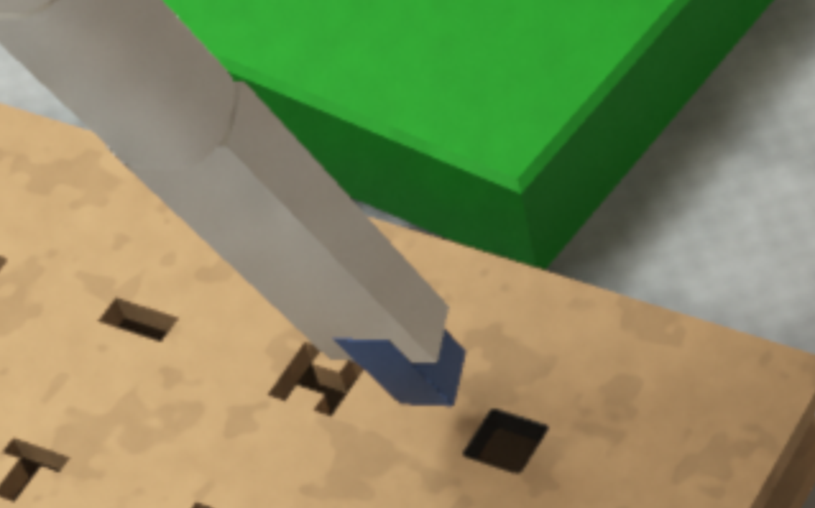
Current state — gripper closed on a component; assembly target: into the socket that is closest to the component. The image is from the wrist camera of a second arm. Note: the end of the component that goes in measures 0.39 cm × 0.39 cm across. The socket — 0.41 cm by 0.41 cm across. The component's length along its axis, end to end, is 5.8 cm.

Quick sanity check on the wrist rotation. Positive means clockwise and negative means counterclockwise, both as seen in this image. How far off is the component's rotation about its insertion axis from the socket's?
-11.7°
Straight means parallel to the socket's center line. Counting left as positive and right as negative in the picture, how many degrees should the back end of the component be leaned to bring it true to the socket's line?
-17.0°
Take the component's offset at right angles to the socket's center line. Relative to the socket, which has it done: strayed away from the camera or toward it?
away
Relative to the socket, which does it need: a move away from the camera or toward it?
toward
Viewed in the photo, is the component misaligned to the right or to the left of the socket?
Left
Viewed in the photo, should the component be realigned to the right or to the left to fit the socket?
Right
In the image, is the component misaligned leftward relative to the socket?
Yes
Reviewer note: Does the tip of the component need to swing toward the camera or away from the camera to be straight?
The tip needs to swing 9.4° toward the camera.
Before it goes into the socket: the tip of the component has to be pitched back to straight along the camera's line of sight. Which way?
Toward the lens
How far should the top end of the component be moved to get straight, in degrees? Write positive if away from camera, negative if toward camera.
+9.4°
